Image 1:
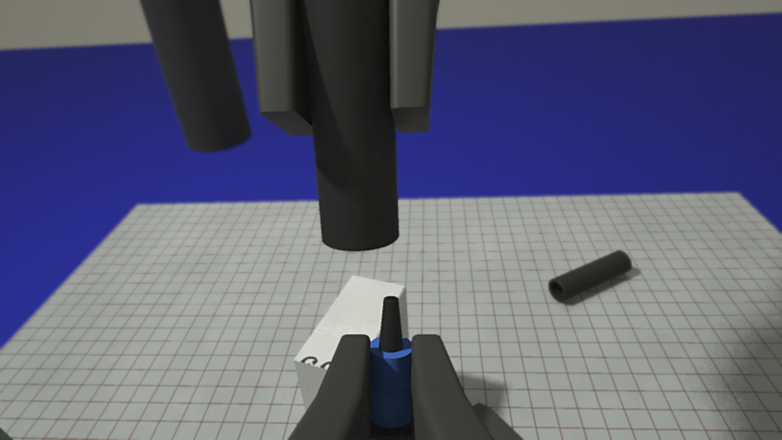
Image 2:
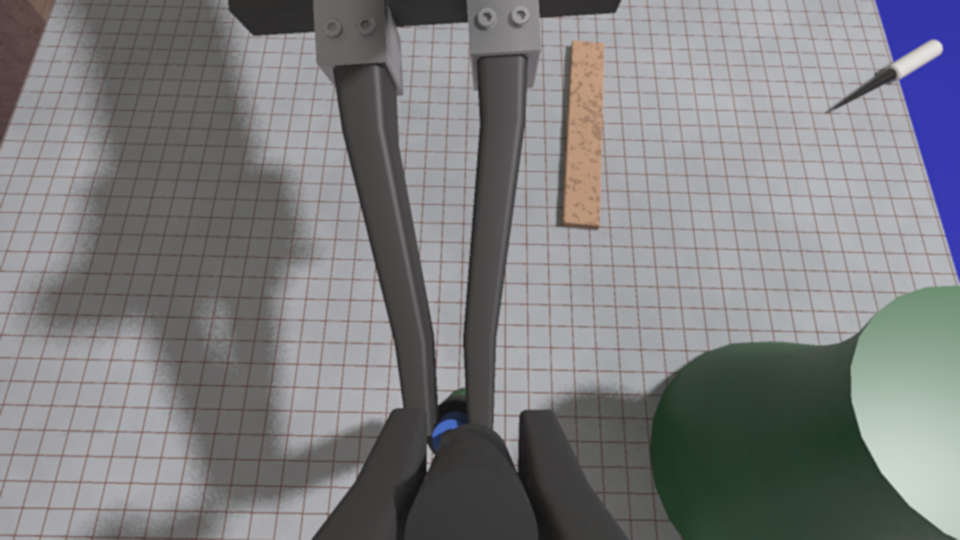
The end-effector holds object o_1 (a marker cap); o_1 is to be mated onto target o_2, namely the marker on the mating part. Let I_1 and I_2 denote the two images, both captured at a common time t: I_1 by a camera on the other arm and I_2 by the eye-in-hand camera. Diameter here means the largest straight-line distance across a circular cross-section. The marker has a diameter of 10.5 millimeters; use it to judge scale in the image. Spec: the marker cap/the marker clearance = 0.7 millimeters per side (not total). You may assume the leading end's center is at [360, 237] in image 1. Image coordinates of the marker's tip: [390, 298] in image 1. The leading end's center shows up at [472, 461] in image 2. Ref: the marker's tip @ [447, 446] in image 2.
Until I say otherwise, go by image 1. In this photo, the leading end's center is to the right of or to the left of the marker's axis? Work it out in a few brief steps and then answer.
Leading end at [360, 237], marker at [390, 298]
Gap along the axis ≈ 12.7 mm
Pushed straight on, it lands at [361, 295]
Its miss has a component of 29.0 px to the left
Scale that way ≈ 4.83 px/mm
Offset = 29.0 / 4.83 = 6.0 mm
=> Left
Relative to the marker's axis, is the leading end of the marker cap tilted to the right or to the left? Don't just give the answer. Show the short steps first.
Leading end at [360, 237]
30 mm back along its center line: [351, 83]
If it were straight, that would be at [357, 83]
The difference has a component of 6.0 px to the left
At about 5.47 px/mm, that's 6.0 / 5.47 = 1.1 mm
Its back end leans asin(1.1 / 30) = 2° that way, so its leading end points to the right
=> Right
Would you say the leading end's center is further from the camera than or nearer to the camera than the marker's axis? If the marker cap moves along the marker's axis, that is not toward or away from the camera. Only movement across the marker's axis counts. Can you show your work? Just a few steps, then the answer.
Leading end at [360, 237], marker at [390, 298]
Gap along the axis ≈ 12.7 mm
Pushed straight on, it lands at [361, 295]
Its miss has a component of 4.1 px further from the camera
Scale that way ≈ 2.14 px/mm
Offset = 4.1 / 2.14 = 1.9 mm
=> Further
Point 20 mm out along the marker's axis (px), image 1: [390, 205]
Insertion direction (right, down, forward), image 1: [0.00, 0.95, 0.30]
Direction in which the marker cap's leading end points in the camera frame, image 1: [0.04, 0.95, 0.31]
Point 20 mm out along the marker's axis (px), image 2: [439, 460]
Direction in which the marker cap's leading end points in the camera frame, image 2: [-0.01, 0.15, 0.99]
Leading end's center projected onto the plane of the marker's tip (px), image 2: [474, 452]
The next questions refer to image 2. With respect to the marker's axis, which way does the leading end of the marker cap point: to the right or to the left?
Left
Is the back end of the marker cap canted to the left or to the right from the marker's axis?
Right
